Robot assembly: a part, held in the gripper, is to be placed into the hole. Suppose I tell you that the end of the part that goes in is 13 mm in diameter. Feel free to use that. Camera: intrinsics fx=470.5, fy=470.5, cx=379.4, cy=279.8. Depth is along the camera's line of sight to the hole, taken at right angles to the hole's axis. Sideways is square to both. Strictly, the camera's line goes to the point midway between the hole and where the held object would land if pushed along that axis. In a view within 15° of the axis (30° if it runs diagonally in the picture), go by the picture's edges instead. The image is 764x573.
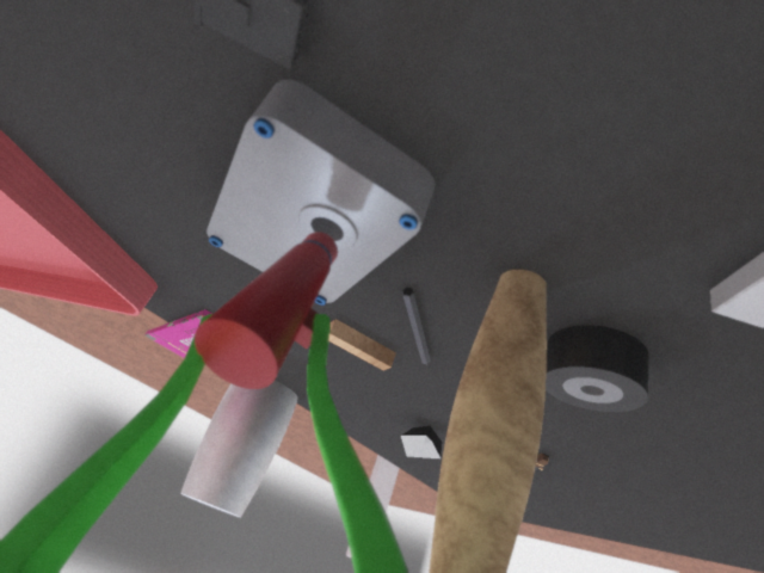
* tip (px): (321, 247)
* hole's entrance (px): (327, 229)
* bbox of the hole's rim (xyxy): [310, 216, 343, 241]
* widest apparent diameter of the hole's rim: 36 px
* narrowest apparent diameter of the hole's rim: 20 px
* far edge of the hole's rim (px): (322, 238)
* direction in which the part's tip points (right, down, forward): [0.29, -0.54, 0.79]
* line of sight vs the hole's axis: 56°
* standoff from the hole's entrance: 10.2 mm
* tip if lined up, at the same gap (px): (316, 250)
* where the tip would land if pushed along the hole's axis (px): (332, 226)
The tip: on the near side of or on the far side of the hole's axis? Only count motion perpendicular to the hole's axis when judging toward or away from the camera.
near side
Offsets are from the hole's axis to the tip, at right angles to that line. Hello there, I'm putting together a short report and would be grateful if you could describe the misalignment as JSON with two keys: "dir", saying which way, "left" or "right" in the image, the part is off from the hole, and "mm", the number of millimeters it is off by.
{"dir": "right", "mm": 1.1}
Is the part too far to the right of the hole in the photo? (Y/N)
Y
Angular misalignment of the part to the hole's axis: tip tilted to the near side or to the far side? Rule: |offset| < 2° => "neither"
far side
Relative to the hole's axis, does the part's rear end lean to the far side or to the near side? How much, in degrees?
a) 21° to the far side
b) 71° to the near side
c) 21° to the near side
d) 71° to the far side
c
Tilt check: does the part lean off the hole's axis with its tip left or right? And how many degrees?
right, 7°
